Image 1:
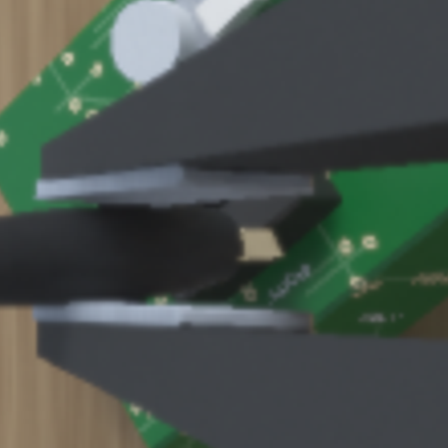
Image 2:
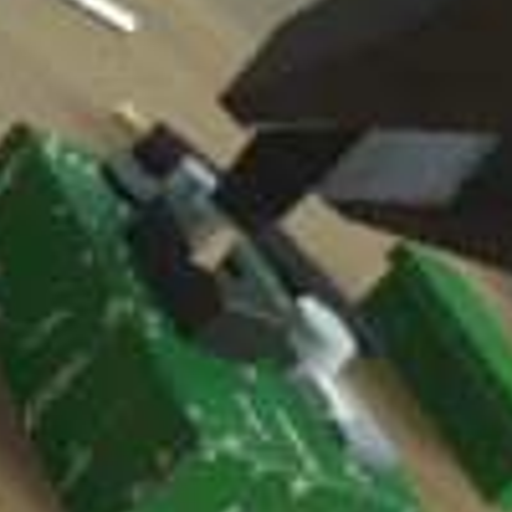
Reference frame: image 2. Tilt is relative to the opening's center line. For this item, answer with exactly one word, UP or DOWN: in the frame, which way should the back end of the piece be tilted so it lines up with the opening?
DOWN
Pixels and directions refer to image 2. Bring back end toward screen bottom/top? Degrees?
Toward screen bottom, 3°
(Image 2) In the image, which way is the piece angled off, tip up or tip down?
Tip down
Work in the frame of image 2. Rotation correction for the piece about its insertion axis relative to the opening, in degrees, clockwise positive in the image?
-36
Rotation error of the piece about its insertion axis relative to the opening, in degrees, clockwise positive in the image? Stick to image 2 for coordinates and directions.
+36
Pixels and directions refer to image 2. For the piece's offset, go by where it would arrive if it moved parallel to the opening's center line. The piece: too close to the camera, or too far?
Too close
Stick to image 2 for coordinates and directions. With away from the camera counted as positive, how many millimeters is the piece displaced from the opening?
-5.8 mm
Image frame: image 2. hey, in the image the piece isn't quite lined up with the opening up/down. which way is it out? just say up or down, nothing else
up
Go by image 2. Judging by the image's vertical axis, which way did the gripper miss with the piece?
Up
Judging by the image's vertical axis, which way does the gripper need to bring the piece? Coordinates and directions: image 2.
Down
